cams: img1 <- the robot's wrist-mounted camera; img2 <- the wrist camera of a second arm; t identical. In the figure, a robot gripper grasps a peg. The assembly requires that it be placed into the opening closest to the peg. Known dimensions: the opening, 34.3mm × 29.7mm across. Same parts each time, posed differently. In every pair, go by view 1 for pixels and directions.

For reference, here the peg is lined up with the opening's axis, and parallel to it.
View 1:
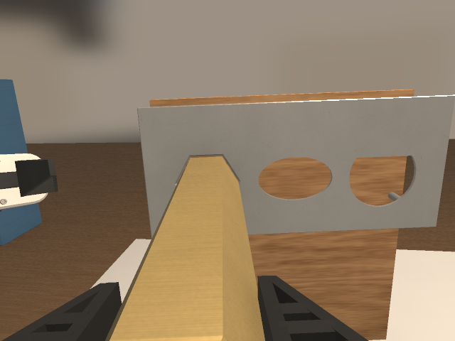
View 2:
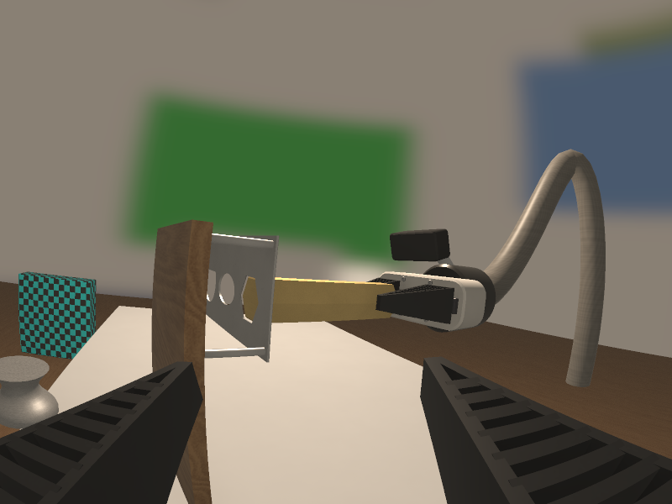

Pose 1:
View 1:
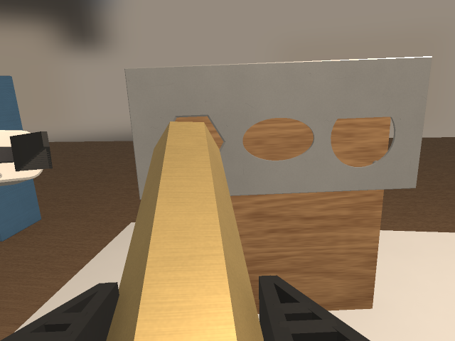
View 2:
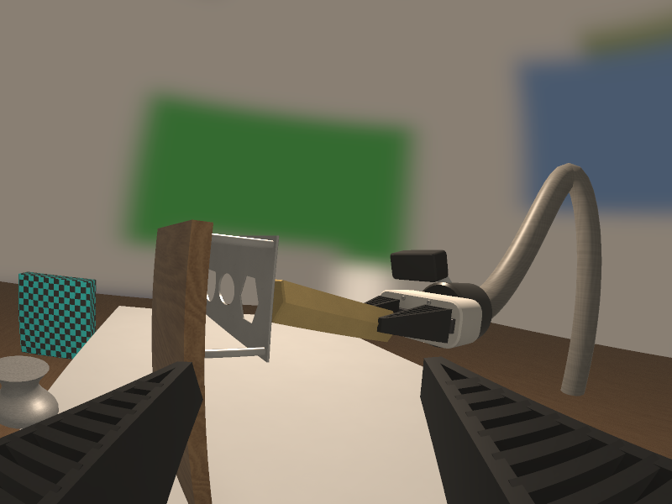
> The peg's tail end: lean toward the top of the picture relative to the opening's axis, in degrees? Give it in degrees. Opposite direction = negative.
-12
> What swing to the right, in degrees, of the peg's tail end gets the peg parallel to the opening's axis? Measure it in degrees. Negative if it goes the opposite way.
-5
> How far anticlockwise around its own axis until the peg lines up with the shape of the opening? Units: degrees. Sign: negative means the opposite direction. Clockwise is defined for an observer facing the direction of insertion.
5
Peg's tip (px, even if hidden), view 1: (187, 148)
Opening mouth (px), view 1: (193, 143)
